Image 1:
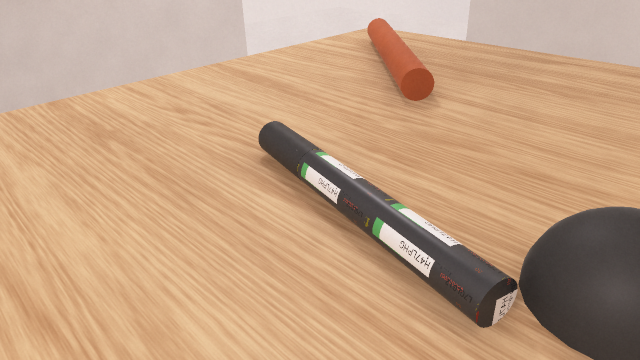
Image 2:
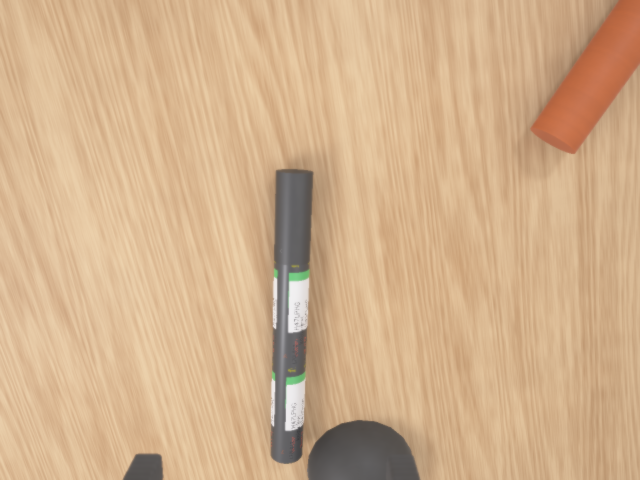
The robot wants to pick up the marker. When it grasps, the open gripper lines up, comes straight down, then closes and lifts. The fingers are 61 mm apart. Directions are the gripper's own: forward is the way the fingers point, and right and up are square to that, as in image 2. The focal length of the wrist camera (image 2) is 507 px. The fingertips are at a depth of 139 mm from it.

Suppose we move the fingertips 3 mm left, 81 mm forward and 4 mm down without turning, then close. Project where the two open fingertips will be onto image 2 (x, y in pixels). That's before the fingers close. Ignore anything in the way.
(211, 346) and (353, 346)

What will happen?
The fingers miss it, and close on air.
